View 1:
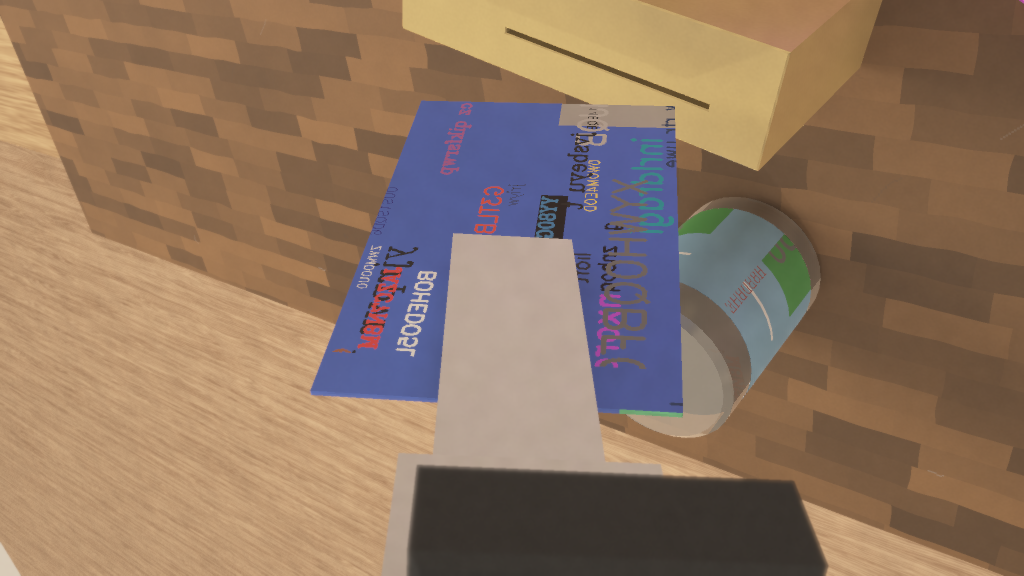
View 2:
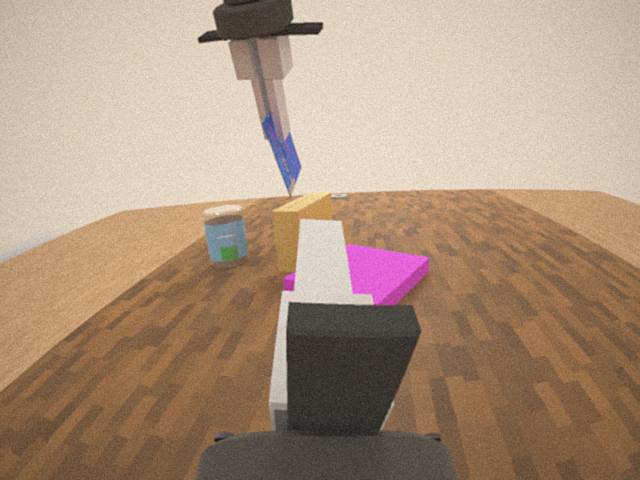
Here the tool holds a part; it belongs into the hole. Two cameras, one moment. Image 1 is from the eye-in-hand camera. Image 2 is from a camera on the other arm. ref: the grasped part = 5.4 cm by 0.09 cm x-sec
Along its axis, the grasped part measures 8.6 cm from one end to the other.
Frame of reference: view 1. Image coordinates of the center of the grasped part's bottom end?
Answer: [546, 104]
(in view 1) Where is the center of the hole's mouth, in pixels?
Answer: [601, 67]
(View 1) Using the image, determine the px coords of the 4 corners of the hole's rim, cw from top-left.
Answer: [509, 29], [704, 103], [703, 108], [509, 34]
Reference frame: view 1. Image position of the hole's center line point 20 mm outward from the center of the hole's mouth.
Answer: [553, 100]
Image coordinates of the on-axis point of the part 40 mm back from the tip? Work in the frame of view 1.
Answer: [526, 215]
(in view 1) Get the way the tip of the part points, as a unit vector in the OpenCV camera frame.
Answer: [0.12, -0.64, 0.76]
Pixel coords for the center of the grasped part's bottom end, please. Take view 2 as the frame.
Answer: [296, 181]
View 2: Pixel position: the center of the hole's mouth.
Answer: [298, 202]
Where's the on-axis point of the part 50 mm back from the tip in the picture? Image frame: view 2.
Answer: [282, 141]
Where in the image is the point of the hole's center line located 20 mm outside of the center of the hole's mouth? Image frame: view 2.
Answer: [296, 184]
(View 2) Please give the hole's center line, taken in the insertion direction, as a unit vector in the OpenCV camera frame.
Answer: [0.08, 0.95, 0.30]
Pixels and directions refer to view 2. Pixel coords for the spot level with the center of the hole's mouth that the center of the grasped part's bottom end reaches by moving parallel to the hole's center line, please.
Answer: [298, 202]
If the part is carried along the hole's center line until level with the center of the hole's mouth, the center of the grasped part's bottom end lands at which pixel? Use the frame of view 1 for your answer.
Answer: [601, 67]
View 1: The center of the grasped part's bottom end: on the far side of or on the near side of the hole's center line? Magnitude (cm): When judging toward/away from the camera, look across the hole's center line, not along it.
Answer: 0.0 cm
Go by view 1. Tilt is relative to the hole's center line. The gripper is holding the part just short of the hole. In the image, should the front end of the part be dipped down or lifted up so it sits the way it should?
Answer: down
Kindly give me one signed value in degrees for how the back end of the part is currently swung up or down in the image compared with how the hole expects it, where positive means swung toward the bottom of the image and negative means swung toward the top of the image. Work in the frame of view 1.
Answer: +21°
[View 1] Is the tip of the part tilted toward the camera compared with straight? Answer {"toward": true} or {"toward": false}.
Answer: {"toward": false}
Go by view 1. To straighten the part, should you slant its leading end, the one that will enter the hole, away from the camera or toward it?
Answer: toward
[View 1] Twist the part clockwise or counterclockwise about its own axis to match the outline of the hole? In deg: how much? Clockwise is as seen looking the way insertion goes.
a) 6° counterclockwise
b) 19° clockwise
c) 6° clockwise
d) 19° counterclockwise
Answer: c
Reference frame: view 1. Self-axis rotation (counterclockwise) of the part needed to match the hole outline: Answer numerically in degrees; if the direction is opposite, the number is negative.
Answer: -6
